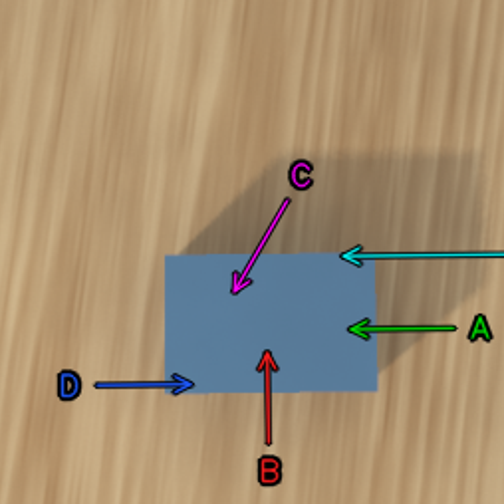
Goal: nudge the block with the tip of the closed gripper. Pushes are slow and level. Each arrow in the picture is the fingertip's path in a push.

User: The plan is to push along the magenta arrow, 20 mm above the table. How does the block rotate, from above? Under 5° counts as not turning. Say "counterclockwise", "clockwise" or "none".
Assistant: counterclockwise
